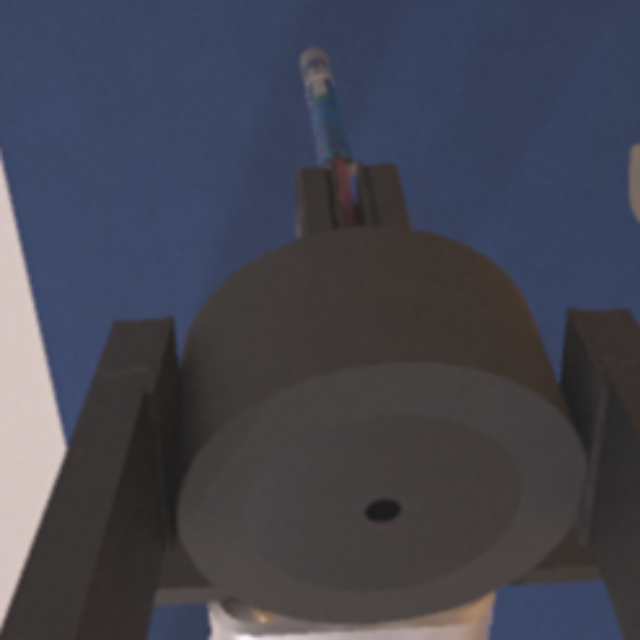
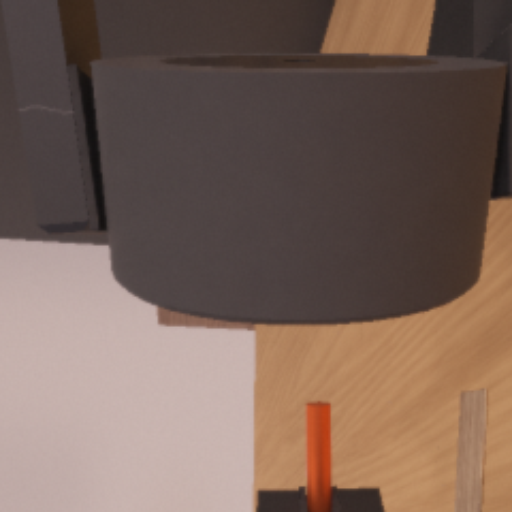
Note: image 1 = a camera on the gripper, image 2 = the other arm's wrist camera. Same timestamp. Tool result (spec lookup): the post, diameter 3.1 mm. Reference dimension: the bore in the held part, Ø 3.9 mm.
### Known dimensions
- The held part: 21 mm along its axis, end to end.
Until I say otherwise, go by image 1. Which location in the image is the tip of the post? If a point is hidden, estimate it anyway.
(366, 298)

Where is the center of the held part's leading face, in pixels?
(358, 366)

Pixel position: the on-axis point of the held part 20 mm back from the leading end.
(381, 499)

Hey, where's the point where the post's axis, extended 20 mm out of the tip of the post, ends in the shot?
(383, 378)

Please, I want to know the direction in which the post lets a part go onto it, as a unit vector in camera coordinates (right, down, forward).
[-0.04, -0.48, 0.88]

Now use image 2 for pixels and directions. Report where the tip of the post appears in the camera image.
(318, 403)

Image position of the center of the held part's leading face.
(295, 270)

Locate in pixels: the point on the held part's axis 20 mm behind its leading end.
(298, 76)

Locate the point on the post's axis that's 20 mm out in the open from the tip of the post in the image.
(317, 232)

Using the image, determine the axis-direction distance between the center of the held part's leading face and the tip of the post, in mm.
15.9 mm

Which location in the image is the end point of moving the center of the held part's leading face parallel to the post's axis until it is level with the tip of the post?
(297, 405)

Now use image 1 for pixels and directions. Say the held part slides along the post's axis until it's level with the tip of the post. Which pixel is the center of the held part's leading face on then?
(347, 303)

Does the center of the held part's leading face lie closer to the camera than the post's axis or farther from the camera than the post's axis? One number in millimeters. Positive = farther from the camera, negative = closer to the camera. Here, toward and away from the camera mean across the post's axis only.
0.2

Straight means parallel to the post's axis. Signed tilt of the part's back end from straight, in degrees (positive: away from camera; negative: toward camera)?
+13°

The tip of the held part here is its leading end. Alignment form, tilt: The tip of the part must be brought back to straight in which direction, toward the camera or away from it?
The tip must be brought back 13° away from the camera.

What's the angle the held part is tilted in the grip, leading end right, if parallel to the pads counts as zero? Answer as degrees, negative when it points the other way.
-5
